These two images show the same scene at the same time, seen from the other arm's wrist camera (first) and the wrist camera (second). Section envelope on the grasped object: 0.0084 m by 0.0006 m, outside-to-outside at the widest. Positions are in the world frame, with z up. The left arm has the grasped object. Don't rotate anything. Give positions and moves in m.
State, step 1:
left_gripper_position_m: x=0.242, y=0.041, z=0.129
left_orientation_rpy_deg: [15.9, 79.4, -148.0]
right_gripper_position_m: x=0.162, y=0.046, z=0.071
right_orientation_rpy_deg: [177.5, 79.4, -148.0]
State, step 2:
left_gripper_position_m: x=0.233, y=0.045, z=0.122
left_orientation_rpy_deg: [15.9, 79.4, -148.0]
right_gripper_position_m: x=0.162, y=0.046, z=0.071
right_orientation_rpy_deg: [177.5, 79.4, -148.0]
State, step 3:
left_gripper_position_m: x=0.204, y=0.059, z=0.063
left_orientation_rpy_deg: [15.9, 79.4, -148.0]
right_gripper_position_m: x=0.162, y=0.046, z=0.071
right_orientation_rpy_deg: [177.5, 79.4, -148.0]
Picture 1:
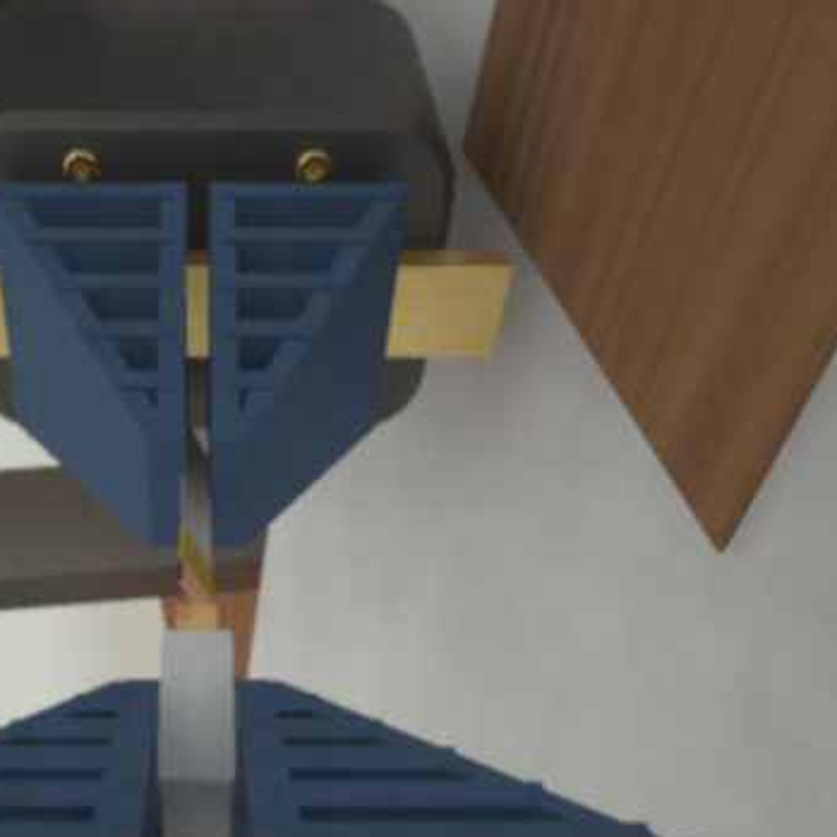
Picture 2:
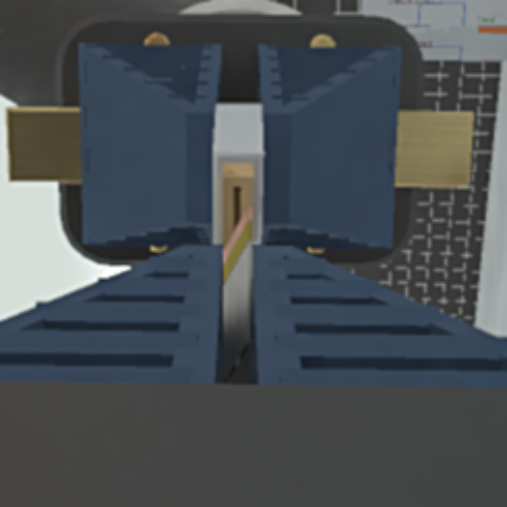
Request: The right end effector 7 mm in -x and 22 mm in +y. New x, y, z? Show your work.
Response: Now at x=0.162, y=0.046, z=0.071
Move by x=-0.007, y=0.022, z=0.000
x: 0.162 - 0.007 = 0.155
y: 0.046 + 0.022 = 0.068
z: 0.071 + 0.000 = 0.071
=> x=0.155, y=0.068, z=0.071
